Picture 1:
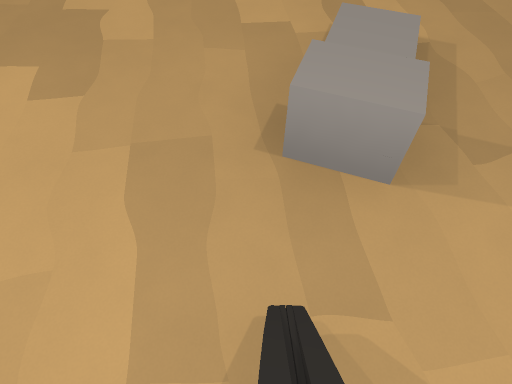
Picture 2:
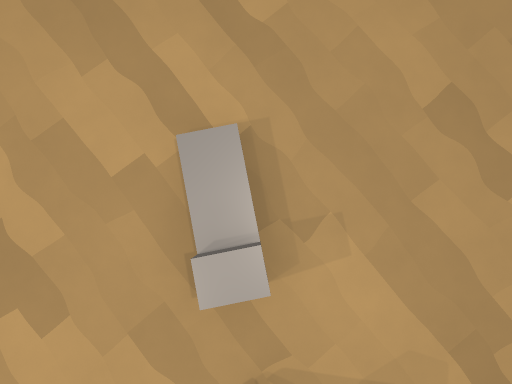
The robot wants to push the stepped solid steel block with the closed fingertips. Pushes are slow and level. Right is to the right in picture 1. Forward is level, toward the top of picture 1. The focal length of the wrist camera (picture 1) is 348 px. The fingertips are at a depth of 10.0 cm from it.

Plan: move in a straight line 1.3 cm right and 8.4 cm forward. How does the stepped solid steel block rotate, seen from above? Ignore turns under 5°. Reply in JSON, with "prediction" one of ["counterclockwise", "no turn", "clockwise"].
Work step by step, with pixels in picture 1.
The push goes from [285, 310] to [305, 118].
In picture 1, it goes mostly up.
The center of mass is at [360, 81]. Projected to the push's height, it's at [358, 86].
The push's line passes left of the center of mass.
Pushing up, left of the center of mass, turns it clockwise.
Answer: {"prediction": "clockwise"}
